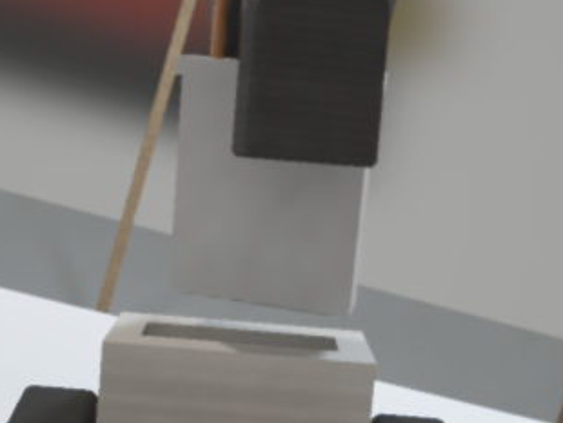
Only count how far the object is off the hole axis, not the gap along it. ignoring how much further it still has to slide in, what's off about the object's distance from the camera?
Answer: it's too far
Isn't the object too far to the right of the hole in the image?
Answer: Yes
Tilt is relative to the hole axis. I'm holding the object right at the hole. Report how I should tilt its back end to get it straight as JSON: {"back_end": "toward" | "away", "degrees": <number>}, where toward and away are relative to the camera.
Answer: {"back_end": "away", "degrees": 6}
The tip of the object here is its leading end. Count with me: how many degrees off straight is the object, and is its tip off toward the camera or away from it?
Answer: 6 degrees, away from the camera.
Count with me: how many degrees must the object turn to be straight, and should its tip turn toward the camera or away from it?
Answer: 6 degrees, toward the camera.
